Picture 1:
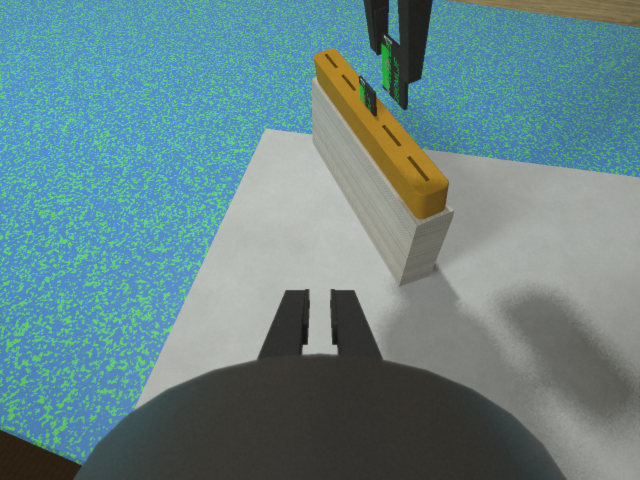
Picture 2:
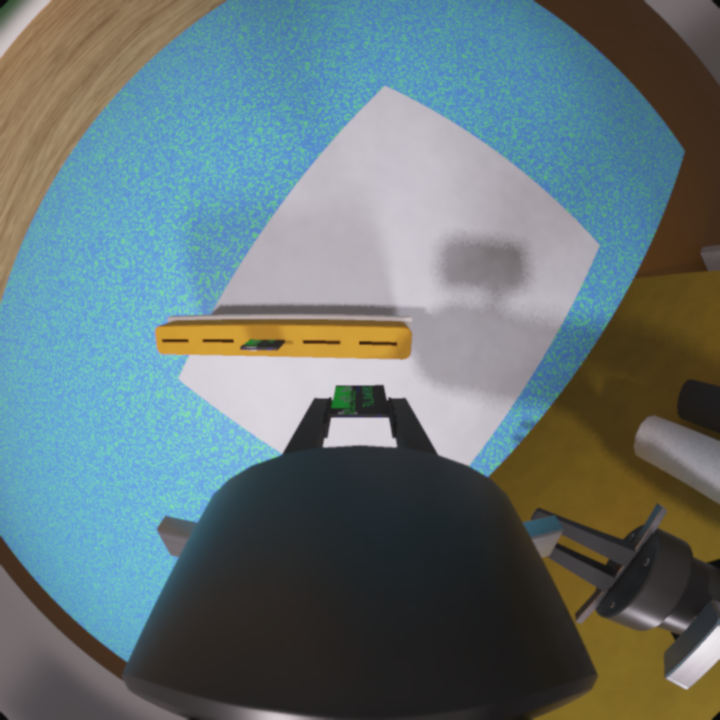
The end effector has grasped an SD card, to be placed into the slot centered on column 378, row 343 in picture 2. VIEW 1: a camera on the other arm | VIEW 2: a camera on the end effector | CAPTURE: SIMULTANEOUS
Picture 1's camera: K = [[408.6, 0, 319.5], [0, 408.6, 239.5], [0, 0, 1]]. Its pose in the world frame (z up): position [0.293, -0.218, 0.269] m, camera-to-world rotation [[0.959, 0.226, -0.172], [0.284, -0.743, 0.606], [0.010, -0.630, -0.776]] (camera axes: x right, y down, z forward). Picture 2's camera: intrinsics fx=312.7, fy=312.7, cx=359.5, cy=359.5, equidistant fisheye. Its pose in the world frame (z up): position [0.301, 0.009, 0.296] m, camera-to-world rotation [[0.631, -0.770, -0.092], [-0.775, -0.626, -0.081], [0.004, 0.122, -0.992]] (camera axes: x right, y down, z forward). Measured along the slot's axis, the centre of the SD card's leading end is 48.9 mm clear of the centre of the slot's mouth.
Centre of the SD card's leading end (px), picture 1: (394, 98)
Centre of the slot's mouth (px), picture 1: (418, 168)
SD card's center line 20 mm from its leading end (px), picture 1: (394, 65)
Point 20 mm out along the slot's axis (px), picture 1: (419, 144)
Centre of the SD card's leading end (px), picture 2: (359, 386)
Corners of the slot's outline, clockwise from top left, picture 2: (359, 340), (397, 341), (397, 345), (359, 344)
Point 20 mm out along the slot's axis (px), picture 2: (380, 351)
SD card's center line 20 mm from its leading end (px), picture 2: (359, 403)
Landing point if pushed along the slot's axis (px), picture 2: (359, 358)
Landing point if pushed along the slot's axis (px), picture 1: (394, 163)
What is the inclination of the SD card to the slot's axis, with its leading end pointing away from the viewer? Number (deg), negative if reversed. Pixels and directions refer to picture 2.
0
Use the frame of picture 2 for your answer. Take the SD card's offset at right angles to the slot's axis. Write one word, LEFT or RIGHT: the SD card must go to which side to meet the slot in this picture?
RIGHT
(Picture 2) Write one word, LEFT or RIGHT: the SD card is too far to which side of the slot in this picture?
LEFT
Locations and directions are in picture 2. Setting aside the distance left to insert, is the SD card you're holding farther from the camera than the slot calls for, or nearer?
Farther
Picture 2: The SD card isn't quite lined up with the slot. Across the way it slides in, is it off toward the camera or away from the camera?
away
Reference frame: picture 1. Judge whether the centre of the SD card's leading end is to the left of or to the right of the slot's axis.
Left
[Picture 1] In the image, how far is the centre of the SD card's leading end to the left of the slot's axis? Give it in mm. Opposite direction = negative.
14.7
